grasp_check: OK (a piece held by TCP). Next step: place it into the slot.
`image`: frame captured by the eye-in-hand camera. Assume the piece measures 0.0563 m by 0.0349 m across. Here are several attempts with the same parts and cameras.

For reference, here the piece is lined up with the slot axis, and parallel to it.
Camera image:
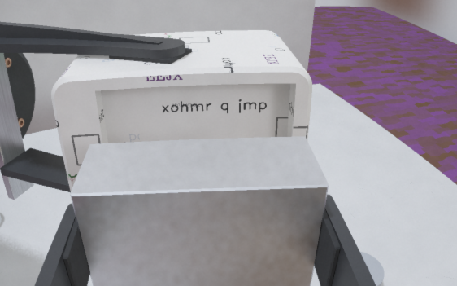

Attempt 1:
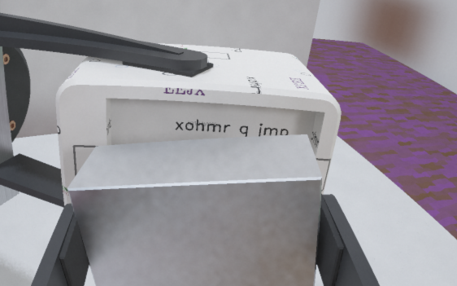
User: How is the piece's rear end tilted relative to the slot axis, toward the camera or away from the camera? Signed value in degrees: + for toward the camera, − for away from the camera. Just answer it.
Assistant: 1
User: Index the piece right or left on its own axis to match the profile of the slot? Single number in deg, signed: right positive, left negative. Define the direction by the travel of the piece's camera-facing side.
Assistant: 10
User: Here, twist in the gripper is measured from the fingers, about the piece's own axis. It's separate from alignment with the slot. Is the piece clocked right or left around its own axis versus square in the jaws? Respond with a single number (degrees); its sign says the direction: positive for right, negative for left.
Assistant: -4
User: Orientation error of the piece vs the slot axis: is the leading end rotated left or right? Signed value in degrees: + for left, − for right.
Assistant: -6
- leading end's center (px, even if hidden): [204, 196]
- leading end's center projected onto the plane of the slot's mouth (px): [203, 171]

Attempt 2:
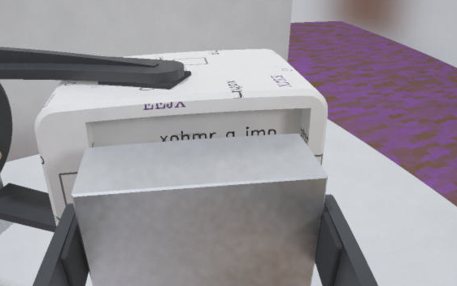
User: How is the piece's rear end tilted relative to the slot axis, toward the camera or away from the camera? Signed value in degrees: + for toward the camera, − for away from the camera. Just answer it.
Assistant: 0
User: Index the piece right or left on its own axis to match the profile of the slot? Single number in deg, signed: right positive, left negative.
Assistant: 0
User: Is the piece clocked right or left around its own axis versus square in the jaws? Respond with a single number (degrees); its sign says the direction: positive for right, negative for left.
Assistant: 0
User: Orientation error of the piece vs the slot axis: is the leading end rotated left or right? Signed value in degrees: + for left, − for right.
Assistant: 0
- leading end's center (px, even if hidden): [195, 196]
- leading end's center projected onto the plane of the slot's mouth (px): [193, 179]

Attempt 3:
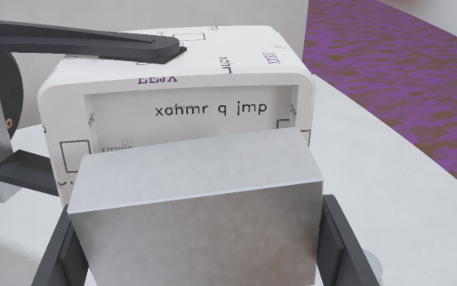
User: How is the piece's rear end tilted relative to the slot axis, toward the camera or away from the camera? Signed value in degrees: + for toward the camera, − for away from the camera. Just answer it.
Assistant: -1
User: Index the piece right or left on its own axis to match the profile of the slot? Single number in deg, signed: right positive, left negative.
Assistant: 5
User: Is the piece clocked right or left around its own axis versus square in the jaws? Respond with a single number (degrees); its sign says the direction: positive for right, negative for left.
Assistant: -5
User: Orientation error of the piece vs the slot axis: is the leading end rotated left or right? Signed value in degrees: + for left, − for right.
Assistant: 1
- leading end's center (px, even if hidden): [197, 193]
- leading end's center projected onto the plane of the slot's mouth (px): [195, 155]

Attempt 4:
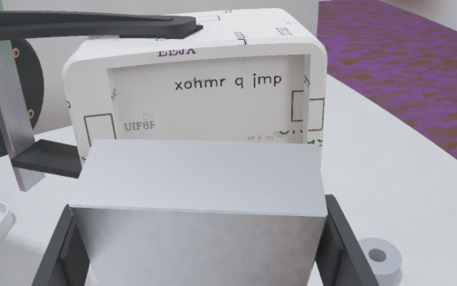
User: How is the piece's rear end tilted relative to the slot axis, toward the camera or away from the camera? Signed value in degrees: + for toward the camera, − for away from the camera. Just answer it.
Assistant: -11
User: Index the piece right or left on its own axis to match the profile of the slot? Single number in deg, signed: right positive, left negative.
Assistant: -2
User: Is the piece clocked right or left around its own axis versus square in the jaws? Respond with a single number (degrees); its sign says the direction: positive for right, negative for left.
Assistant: -1
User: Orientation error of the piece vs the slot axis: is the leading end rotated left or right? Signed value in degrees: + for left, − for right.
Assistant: -7
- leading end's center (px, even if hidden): [205, 189]
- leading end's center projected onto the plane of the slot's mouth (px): [202, 139]

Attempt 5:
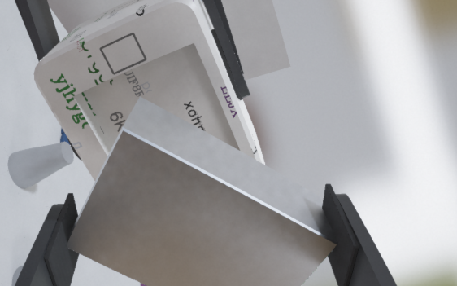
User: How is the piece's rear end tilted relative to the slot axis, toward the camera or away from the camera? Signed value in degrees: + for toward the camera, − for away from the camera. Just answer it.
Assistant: 6
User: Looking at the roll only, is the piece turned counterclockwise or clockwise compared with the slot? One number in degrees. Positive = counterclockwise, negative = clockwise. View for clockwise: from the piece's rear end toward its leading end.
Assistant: 38
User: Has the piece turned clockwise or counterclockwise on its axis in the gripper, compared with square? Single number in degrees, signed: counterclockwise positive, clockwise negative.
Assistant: -32
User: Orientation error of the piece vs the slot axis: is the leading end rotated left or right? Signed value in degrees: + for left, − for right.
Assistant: -3
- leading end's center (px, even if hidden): [202, 197]
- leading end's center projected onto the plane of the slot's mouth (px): [199, 146]

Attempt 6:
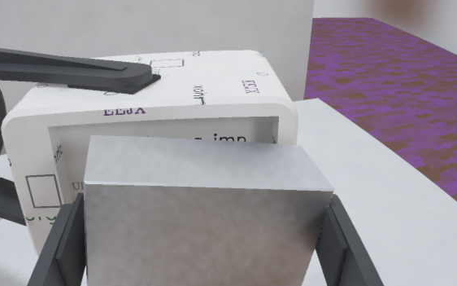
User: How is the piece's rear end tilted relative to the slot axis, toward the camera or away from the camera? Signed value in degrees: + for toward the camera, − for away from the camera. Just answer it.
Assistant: 1
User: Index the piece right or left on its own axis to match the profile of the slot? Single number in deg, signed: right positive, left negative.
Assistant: -9
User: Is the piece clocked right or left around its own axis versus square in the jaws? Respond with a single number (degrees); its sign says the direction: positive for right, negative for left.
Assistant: 9
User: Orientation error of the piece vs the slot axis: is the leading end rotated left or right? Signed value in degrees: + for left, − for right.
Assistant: 8
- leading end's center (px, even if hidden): [192, 196]
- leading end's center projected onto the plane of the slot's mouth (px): [192, 183]

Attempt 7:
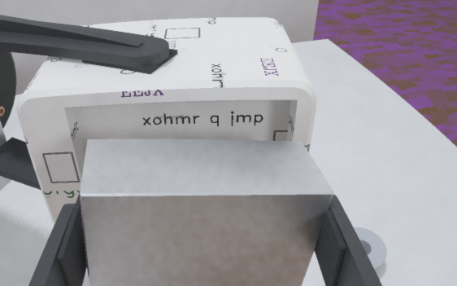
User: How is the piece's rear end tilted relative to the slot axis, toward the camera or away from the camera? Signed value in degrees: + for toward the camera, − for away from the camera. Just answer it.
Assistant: 6
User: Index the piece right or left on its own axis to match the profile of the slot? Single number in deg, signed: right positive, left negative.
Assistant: -7
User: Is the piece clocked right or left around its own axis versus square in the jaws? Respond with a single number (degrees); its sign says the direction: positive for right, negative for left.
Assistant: 7
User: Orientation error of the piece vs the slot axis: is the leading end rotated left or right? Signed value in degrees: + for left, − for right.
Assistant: 8
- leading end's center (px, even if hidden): [192, 193]
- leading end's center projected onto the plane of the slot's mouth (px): [193, 167]
